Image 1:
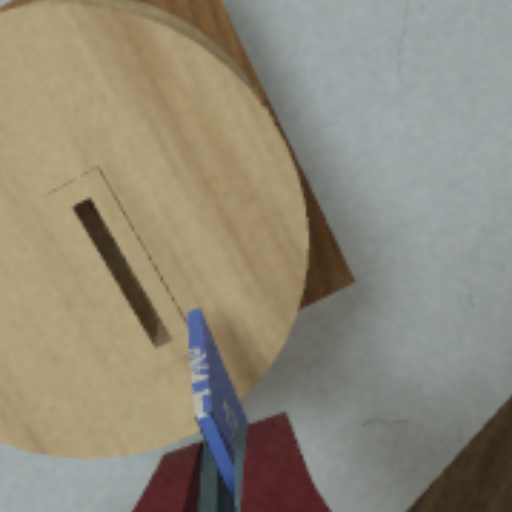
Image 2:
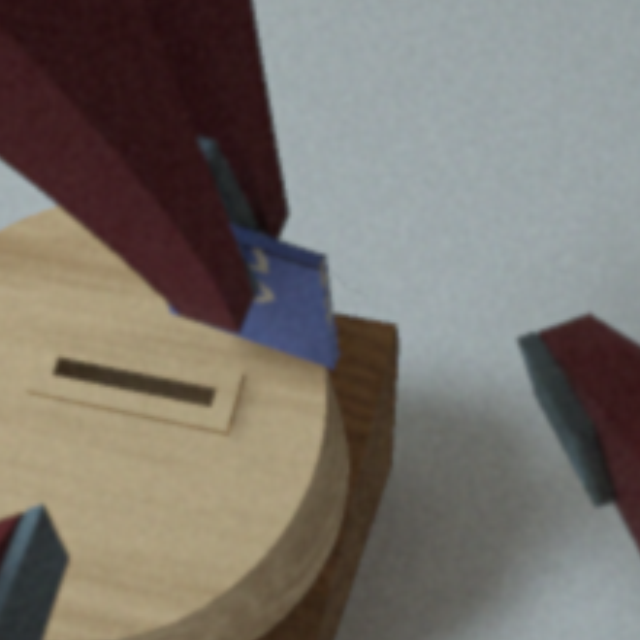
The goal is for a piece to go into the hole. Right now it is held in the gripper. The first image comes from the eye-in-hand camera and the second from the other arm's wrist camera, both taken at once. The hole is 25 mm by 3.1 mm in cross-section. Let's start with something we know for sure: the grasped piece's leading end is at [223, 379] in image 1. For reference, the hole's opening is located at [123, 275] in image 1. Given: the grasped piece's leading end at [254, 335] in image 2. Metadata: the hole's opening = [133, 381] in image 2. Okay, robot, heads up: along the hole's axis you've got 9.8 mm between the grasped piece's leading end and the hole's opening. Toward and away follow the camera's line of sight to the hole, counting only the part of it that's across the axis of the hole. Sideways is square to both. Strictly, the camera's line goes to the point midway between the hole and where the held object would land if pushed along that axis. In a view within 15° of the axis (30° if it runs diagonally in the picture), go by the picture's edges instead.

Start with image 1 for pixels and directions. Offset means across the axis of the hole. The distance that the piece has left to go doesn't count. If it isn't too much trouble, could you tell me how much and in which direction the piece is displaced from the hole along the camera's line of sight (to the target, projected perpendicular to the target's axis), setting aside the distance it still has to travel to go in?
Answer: 12.3 mm away from the camera
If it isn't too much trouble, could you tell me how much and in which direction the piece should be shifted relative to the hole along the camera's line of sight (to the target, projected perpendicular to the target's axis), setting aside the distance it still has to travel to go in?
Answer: 12.3 mm toward the camera
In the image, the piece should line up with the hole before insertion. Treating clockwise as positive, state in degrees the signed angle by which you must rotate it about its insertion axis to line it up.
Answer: -6.9°
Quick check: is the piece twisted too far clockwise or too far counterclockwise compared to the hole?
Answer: clockwise
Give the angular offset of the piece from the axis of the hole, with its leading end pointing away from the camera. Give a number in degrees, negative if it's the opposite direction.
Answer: -3.3
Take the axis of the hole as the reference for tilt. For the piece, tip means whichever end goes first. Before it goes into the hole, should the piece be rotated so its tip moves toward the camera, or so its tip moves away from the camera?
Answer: It should be rotated so its tip moves away from the camera.
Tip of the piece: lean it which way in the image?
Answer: Right
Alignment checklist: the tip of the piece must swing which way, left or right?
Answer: right
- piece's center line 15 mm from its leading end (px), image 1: [229, 428]
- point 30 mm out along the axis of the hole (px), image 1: [110, 346]
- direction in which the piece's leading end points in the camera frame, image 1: [-0.06, -0.48, 0.87]
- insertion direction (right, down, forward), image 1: [-0.04, -0.43, 0.90]
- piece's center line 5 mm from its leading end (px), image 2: [250, 321]
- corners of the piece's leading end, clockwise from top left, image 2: [177, 301], [338, 356], [333, 369], [171, 314]
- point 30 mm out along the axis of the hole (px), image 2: [73, 295]
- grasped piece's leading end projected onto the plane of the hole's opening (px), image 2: [265, 361]
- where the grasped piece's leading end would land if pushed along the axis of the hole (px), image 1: [220, 355]
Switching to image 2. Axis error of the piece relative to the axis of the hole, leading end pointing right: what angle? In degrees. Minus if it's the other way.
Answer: -2.5
